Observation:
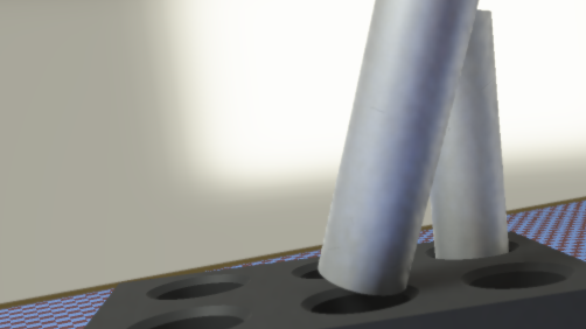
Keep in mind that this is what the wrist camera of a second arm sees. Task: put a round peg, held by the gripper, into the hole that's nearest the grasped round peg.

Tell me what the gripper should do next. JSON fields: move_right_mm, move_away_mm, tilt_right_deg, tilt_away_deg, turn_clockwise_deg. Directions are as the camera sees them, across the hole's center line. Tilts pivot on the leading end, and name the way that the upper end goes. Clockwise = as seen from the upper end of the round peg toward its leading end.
{"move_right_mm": -1.0, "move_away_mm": -4.9, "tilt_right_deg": -18, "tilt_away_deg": 10, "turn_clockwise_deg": 0}
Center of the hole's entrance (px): [360, 297]
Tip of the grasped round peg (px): [362, 275]
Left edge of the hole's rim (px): [309, 303]
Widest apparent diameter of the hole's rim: 103 px
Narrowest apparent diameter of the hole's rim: 25 px
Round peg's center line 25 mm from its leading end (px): [387, 170]
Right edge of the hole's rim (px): [410, 291]
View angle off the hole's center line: 76°
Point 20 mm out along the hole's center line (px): [350, 207]
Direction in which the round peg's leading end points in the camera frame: [-0.24, 0.92, 0.32]
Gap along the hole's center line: 3.7 mm
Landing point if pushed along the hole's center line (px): [364, 291]
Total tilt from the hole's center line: 21°
